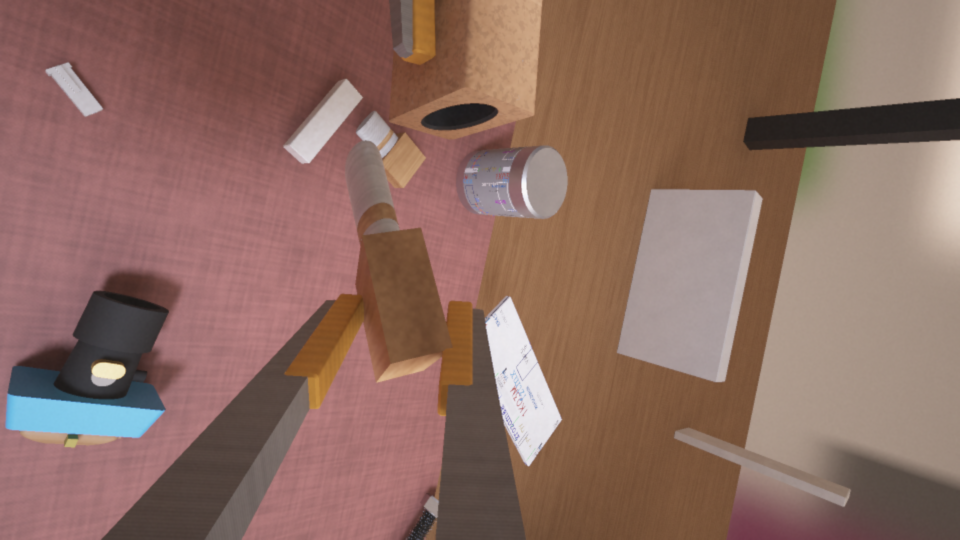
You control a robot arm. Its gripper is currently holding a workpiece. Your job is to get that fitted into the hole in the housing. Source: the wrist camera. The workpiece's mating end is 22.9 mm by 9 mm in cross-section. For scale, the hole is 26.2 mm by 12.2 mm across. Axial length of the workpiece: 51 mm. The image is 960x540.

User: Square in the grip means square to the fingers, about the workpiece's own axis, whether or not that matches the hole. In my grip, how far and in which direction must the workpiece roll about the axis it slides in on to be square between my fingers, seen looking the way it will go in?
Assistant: 14.2° counterclockwise

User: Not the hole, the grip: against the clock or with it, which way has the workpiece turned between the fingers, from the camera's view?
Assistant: with

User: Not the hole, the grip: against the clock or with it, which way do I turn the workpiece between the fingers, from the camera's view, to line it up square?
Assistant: against

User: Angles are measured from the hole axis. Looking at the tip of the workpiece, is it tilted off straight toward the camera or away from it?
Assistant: Away

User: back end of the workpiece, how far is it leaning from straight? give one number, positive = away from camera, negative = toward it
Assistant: -19.5°

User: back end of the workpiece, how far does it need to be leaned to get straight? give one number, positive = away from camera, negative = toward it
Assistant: +19.5°

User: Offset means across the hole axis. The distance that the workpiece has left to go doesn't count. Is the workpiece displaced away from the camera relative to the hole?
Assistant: No

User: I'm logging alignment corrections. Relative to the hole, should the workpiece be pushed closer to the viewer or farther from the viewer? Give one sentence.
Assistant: It should be pushed farther from the viewer.

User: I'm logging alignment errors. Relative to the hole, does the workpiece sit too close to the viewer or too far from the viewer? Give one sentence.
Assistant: It sits too close to the viewer.

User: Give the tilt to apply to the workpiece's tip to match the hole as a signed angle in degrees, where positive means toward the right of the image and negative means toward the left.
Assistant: +16.5°

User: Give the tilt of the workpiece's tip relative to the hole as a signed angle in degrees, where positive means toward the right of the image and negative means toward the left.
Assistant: -16.5°

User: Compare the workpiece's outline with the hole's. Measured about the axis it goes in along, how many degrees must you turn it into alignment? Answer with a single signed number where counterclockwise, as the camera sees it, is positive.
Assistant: -20.3 degrees

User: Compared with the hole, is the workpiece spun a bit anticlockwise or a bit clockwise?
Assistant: anticlockwise

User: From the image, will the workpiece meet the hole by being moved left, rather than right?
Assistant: No
